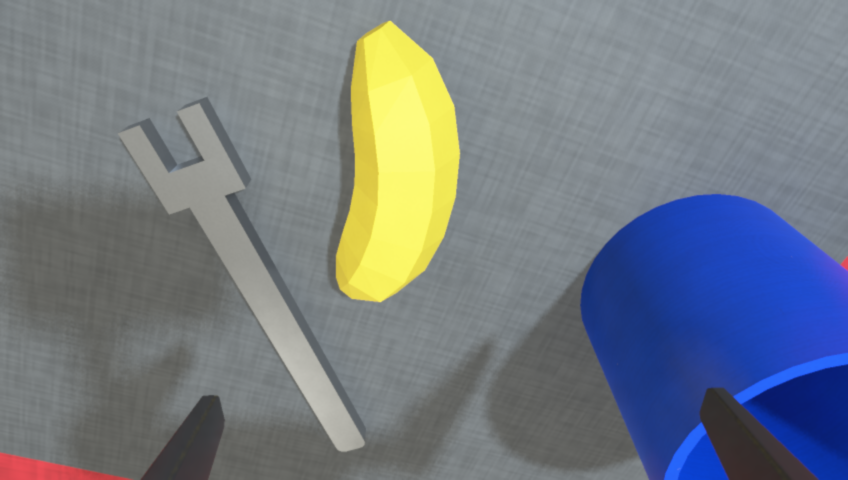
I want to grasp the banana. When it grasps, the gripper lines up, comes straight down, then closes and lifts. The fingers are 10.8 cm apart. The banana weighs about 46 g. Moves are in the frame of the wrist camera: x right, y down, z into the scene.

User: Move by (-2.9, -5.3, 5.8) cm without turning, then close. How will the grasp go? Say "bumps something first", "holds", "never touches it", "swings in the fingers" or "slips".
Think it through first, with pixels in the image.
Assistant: Open fingertips: (196, 192) and (527, 189)
Their height above the table: 1.1 cm
Way in: clear.
The fingers overlap it by 1.8 cm from their tips.
Width at the pads: 3.3 cm
Once gripped, the pads press on it about 5° from head-on.
Weight: about 46 g
Center of mass: (395, 188), 0.3 cm horizontally from the middle of where it's gripped
The pads can hold that.
Answer: holds

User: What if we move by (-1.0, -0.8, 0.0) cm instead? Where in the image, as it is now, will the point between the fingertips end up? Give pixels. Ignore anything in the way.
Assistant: (417, 371)

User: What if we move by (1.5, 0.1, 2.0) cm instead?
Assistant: (517, 386)

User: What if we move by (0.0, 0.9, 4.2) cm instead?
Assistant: (453, 392)
